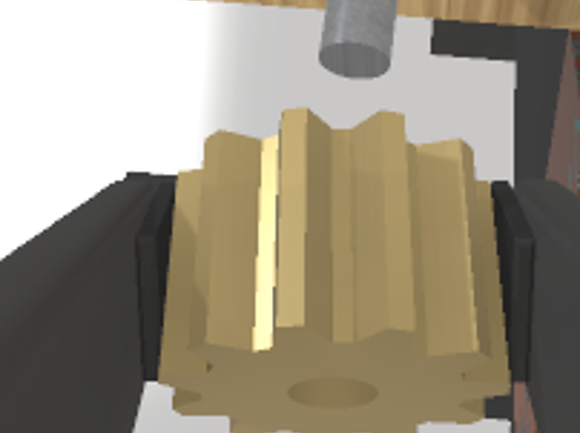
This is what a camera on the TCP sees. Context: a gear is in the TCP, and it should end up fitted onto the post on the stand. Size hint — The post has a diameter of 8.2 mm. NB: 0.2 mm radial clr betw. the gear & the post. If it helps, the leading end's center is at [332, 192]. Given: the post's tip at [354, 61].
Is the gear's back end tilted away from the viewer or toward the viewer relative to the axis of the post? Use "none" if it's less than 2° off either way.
Toward

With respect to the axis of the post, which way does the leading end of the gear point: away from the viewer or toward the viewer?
Away

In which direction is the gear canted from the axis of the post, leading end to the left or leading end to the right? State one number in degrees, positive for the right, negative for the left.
-7

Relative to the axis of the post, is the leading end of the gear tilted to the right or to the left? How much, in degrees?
Left, 7°

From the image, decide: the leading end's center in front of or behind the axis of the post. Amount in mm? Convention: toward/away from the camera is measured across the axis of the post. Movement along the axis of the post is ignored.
Behind, 1 mm
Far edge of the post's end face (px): [352, 78]
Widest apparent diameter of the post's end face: 72 px
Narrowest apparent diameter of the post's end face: 36 px
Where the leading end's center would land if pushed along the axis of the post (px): [349, 63]
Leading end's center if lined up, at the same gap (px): [337, 191]
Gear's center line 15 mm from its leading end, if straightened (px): [314, 329]
